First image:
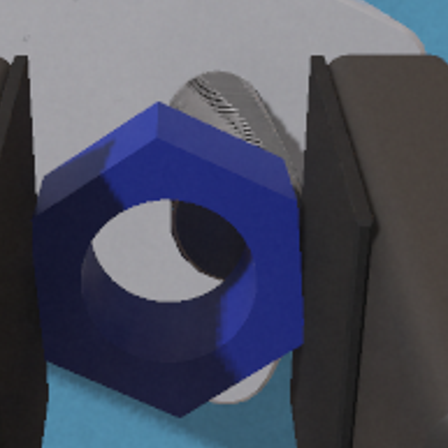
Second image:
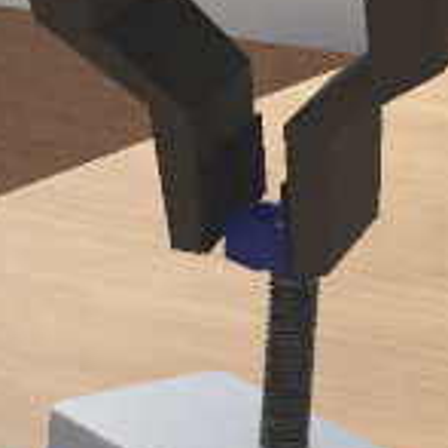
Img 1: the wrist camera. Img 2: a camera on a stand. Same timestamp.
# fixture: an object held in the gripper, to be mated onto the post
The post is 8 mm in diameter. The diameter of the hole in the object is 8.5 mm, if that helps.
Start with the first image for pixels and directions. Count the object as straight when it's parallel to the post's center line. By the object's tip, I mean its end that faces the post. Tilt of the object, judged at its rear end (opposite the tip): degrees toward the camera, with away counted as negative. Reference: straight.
-4°

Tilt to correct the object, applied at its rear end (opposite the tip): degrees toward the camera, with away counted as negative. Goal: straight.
4°

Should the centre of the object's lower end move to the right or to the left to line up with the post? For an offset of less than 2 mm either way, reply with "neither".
right

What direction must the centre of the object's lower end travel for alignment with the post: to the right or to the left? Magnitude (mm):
right, 4.0 mm
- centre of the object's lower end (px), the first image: (168, 229)
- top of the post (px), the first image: (240, 219)
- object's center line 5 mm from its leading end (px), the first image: (168, 267)
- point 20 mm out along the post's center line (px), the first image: (276, 379)
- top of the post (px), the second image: (294, 273)
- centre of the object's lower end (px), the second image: (272, 257)
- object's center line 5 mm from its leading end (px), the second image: (273, 225)
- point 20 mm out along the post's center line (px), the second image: (303, 143)
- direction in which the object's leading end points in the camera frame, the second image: [-0.04, 0.99, 0.11]
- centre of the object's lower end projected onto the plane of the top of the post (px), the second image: (271, 268)
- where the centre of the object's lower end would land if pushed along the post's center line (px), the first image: (168, 219)
